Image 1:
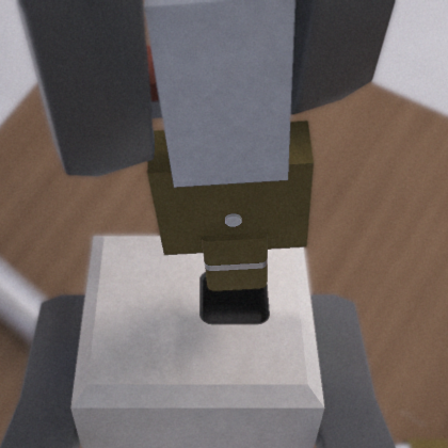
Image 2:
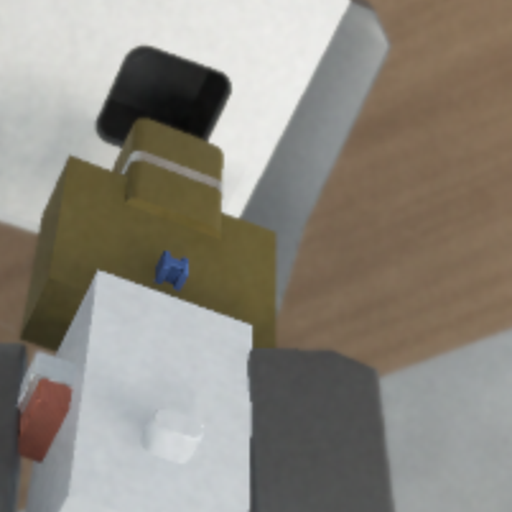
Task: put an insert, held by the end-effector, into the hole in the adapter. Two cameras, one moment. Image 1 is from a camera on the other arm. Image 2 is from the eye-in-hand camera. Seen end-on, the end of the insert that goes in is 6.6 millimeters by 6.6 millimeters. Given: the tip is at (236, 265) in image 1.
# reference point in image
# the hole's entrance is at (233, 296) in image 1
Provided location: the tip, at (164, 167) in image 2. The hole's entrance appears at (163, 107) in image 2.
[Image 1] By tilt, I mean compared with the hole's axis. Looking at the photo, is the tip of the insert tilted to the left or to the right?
To the right.
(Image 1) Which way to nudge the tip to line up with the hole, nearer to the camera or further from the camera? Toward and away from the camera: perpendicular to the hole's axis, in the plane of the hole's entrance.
Further
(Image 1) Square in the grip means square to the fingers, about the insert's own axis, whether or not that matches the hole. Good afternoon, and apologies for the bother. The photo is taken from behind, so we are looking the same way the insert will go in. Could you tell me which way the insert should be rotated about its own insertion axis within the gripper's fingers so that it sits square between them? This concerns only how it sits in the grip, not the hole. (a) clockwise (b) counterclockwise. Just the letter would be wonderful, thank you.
b
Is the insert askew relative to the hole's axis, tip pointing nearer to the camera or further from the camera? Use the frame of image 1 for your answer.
Further
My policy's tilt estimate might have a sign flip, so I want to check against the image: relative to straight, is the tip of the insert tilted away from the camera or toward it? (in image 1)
The tip is tilted away from the camera.
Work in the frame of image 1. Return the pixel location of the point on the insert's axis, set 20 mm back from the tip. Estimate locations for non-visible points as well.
(228, 141)
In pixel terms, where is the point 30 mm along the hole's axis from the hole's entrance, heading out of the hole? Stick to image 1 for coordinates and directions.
(246, 87)
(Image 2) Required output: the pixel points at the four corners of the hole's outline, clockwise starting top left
(135, 45), (232, 80), (190, 166), (95, 134)
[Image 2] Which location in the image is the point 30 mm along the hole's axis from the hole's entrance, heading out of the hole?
(200, 350)
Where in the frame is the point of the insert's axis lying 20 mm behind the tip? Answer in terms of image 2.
(147, 355)
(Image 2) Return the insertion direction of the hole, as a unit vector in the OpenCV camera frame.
[-0.07, -0.56, 0.82]
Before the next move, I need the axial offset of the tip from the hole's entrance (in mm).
6.9
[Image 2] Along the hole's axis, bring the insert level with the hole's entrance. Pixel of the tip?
(157, 119)
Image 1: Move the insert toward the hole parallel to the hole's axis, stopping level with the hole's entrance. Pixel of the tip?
(233, 303)
